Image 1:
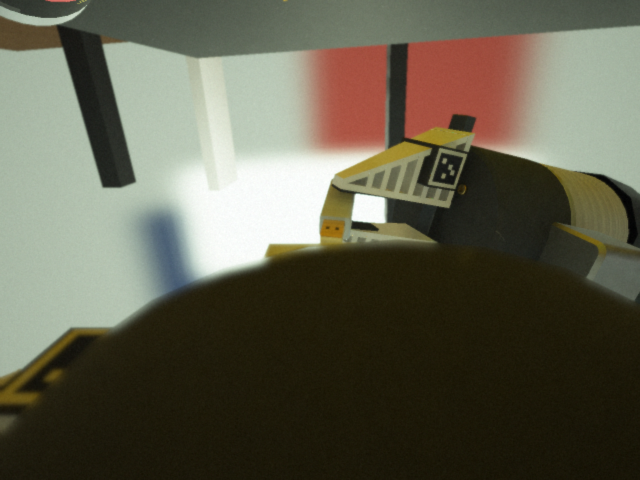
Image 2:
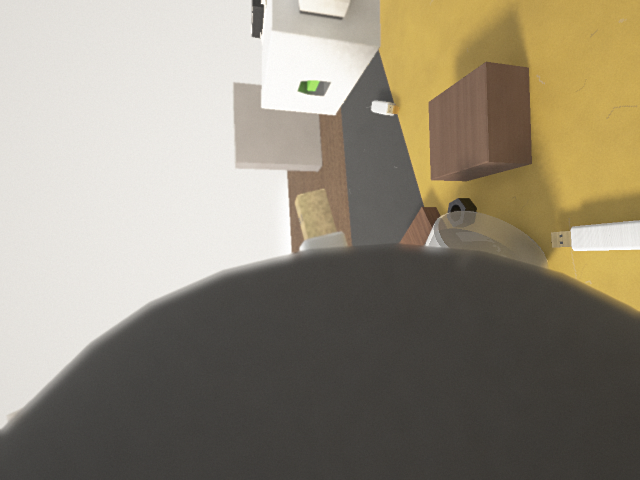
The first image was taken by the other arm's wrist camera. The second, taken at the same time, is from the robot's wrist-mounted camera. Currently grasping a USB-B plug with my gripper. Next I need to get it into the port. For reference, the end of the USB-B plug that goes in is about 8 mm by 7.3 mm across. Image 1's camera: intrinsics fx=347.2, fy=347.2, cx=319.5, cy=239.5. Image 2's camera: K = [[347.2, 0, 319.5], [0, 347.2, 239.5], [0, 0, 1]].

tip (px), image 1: (330, 245)
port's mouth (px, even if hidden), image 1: (330, 278)
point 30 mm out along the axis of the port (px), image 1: (328, 241)
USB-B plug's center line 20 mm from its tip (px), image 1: (336, 217)
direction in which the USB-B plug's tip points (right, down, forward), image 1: [-0.15, 0.54, -0.83]
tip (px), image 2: (308, 196)
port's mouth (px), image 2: (313, 88)
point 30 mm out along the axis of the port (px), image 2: (312, 197)
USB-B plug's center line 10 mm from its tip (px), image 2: (318, 232)
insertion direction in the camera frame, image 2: [0.00, -1.00, 0.04]
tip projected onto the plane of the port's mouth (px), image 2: (309, 86)
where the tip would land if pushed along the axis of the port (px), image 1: (333, 282)
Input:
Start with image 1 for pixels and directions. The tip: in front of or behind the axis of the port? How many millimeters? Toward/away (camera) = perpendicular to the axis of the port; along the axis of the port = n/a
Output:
1 mm behind
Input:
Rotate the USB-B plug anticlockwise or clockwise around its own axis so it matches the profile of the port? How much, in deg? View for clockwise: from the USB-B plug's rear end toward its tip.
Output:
2 deg clockwise
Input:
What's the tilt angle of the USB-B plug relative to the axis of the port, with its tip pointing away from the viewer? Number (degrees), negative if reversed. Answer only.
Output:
13
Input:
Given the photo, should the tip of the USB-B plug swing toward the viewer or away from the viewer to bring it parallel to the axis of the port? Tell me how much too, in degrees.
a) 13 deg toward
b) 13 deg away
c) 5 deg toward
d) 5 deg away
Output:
a
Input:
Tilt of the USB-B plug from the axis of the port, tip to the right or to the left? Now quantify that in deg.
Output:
10 deg left
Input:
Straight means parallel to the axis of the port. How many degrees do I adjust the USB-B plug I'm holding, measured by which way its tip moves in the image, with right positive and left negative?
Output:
10°
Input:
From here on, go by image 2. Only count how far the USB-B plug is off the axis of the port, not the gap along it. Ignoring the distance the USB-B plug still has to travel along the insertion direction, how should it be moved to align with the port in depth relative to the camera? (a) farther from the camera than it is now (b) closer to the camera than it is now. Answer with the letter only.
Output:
a
